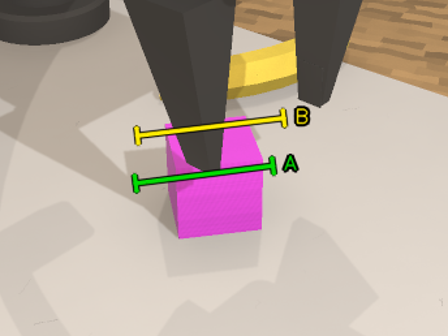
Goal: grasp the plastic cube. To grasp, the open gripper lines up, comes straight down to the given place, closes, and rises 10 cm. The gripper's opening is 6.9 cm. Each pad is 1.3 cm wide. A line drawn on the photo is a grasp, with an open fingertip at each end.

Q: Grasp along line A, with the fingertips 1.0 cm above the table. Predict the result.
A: It's held firmly, and lifts cleanly.
